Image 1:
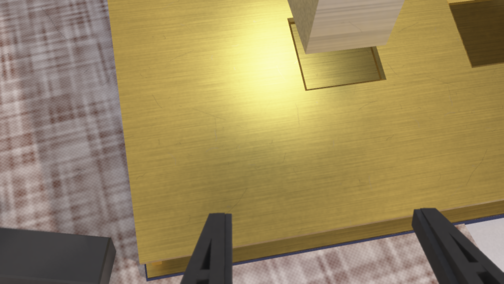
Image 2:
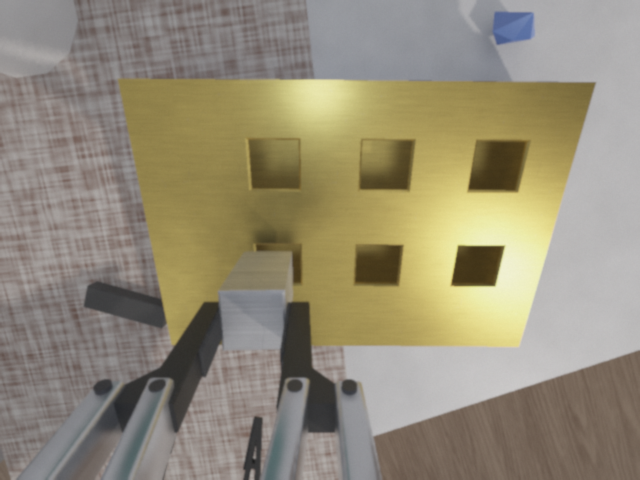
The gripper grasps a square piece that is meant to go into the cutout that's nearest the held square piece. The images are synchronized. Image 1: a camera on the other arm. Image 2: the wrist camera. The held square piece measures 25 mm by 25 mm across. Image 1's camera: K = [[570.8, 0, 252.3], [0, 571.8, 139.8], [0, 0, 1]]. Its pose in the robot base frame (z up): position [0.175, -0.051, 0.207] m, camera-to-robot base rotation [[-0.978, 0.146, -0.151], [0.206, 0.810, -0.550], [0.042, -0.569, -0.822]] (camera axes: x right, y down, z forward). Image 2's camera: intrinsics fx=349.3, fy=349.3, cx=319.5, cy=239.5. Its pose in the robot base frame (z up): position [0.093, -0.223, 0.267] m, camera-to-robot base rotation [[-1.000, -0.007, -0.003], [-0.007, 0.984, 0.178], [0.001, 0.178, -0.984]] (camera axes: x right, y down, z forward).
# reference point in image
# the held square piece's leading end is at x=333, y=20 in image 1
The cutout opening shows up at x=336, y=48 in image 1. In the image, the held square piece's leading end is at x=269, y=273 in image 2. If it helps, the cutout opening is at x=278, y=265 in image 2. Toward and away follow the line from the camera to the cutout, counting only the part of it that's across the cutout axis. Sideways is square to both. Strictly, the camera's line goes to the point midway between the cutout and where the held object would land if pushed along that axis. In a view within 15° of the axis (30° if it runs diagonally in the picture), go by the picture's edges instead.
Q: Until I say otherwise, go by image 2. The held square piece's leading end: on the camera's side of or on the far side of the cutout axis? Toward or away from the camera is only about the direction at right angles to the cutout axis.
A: camera's side
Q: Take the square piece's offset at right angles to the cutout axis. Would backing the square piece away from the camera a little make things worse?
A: No
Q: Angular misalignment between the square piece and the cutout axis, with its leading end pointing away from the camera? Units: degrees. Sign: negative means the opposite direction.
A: 9.8
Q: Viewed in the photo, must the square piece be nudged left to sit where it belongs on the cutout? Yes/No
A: No
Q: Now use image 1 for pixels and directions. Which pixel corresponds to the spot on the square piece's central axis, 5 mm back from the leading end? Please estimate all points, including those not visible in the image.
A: x=336, y=8
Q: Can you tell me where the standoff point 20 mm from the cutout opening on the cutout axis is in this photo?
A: x=351, y=13
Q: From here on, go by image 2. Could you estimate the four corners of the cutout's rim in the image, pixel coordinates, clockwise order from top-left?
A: x=255, y=245, x=300, y=245, x=300, y=284, x=258, y=284
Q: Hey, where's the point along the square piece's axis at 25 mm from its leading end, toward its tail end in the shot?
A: x=263, y=291
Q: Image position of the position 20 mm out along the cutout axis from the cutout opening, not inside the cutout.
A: x=274, y=282
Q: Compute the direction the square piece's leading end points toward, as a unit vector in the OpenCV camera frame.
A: [-0.03, -0.24, 0.97]
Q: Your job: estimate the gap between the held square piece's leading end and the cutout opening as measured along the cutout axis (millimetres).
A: 13.9
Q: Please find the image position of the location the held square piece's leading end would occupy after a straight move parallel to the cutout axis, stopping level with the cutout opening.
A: x=272, y=261
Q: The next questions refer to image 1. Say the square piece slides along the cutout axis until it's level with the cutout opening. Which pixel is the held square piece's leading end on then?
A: x=324, y=44
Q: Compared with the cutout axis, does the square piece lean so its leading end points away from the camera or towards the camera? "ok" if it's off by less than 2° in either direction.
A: towards
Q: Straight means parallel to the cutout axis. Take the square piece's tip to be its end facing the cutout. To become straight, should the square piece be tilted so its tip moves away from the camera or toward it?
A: It should be tilted so its tip moves away from the camera.
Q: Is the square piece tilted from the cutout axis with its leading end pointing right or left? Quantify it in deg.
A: 3.8° right
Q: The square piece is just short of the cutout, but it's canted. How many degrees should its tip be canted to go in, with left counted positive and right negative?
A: +3.8°
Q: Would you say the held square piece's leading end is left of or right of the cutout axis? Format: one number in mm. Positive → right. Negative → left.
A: -4.1
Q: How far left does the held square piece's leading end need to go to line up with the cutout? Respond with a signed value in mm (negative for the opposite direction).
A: -4.1
